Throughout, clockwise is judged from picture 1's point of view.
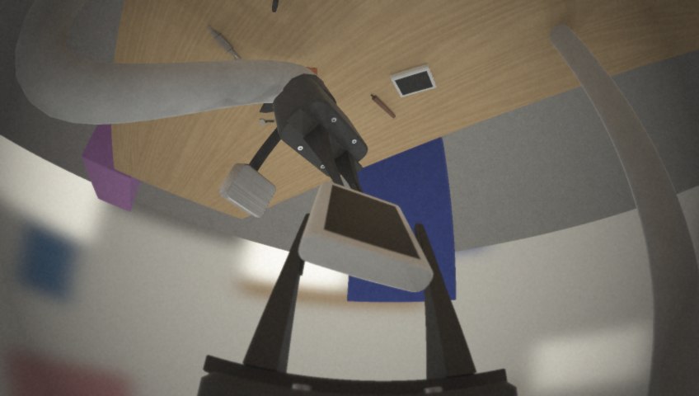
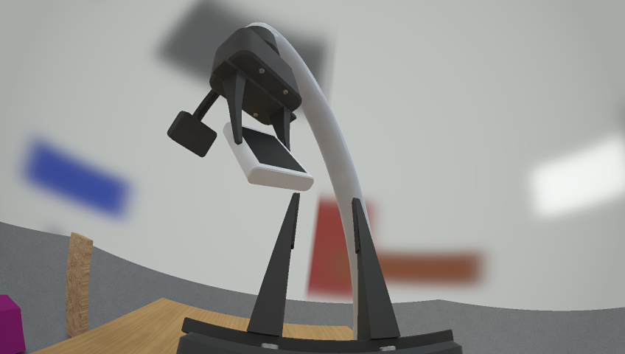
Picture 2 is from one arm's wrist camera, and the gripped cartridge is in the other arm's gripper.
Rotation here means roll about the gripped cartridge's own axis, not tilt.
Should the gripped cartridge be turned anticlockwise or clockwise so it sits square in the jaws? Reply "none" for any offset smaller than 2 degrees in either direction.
anticlockwise
